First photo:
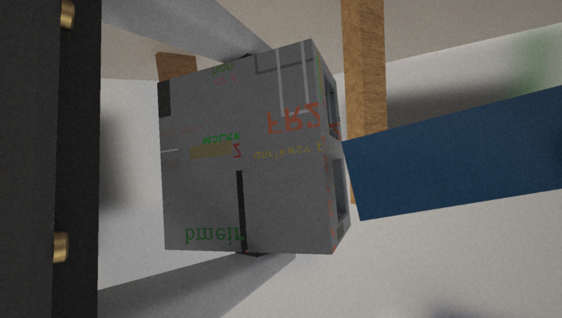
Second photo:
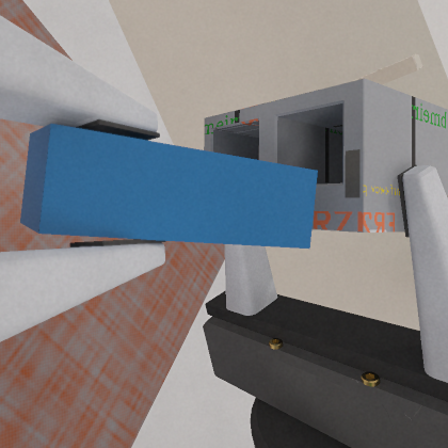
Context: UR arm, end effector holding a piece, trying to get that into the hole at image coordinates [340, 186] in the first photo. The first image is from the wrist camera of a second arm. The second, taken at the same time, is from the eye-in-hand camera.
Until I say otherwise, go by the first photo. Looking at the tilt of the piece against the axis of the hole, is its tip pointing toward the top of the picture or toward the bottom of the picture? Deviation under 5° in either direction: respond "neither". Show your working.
Tip at (353, 181)
30 mm back along its center line: (482, 154)
If it were straight, that would be at (489, 171)
The difference has a component of 17.9 px toward the top of the picture
At about 4.39 px/mm, that's 17.9 / 4.39 = 4.1 mm
Its rear end leans asin(4.1 / 30) = 8° that way, so its tip points toward the bottom of the picture
Answer: down
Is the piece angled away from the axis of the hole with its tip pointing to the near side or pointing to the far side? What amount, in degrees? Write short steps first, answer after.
Tip at (353, 181)
30 mm back along its center line: (482, 154)
If it were straight, that would be at (489, 171)
The difference has a component of 2.6 px to the far side
At about 1.55 px/mm, that's 2.6 / 1.55 = 1.7 mm
Its rear end leans asin(1.7 / 30) = 3° that way, so its tip points to the near side
Answer: 3° to the near side
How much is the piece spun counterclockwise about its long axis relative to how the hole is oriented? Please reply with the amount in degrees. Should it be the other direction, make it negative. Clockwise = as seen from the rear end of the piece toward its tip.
-4
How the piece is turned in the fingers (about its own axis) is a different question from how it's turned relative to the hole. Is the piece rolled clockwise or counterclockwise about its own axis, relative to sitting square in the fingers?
clockwise
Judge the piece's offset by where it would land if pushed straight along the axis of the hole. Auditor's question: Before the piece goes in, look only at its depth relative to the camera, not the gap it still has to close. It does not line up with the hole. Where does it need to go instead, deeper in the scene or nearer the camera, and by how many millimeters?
Deeper in the scene, 16.3 mm
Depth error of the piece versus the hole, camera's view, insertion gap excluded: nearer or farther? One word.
nearer
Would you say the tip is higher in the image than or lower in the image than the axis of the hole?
higher
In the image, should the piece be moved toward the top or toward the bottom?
Bottom
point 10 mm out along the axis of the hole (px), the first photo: (372, 184)
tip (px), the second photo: (285, 207)
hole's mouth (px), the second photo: (306, 147)
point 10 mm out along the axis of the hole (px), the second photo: (282, 143)
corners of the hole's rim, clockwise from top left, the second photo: (276, 116), (341, 102), (341, 182), (275, 185)
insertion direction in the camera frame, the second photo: [0.82, 0.04, 0.57]
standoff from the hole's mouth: 6.1 mm
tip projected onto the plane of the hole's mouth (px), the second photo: (299, 207)
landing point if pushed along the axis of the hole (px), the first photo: (330, 183)
